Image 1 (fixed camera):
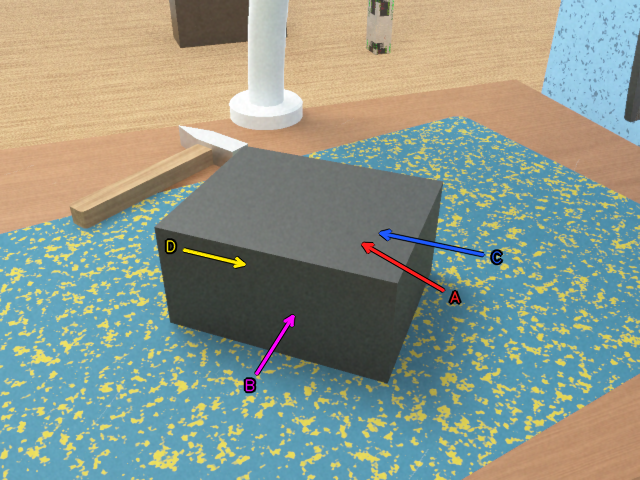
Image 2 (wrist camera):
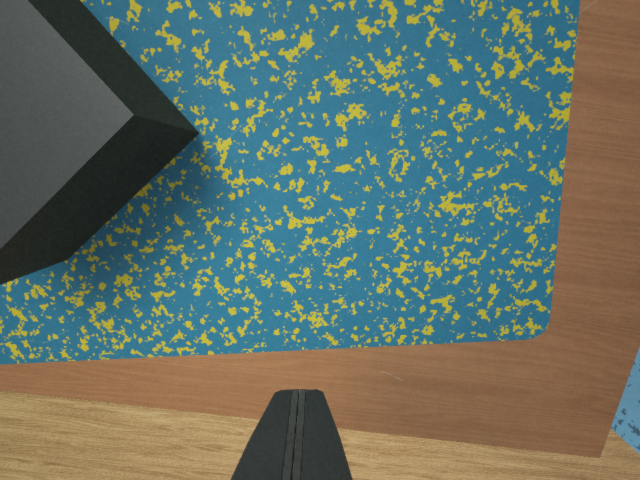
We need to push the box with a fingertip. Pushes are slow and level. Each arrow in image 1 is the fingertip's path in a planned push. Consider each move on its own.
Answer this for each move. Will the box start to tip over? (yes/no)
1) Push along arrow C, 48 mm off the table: no
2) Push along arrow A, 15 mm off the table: no
